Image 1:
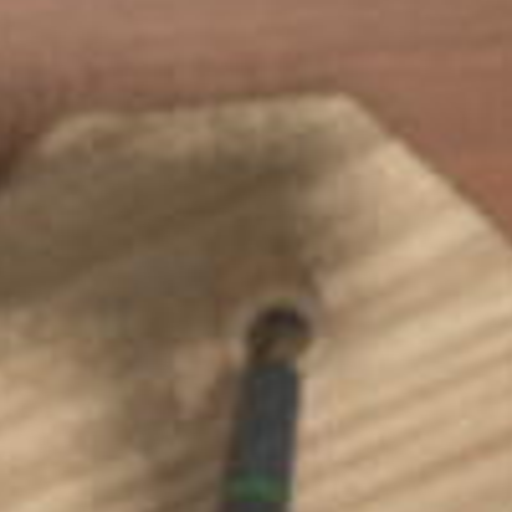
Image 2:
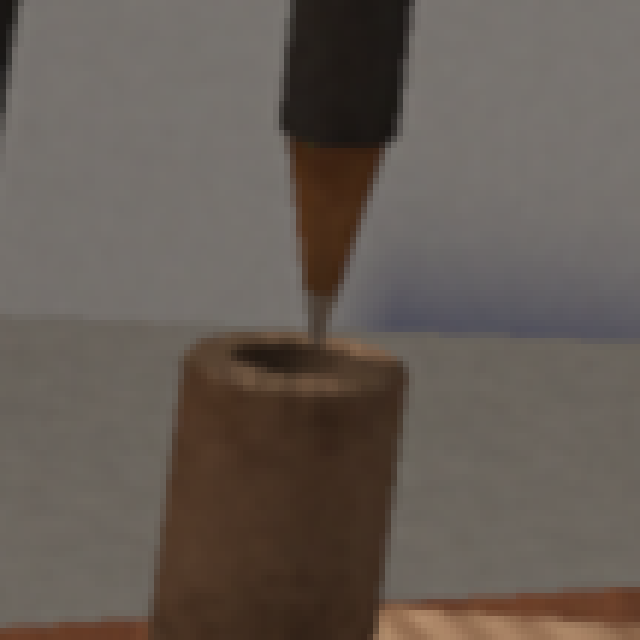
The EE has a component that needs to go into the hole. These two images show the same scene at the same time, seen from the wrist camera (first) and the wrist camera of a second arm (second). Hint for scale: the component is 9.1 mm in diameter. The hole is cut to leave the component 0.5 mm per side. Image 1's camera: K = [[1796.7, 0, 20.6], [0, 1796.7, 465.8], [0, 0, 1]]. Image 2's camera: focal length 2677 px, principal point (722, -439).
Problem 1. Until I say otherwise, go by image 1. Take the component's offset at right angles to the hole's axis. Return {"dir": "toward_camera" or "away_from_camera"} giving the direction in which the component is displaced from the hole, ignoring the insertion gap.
{"dir": "away_from_camera"}

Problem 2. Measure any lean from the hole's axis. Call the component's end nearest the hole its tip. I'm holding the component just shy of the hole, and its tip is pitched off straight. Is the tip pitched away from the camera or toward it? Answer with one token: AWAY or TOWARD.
AWAY

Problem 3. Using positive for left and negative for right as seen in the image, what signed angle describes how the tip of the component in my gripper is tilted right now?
-8°
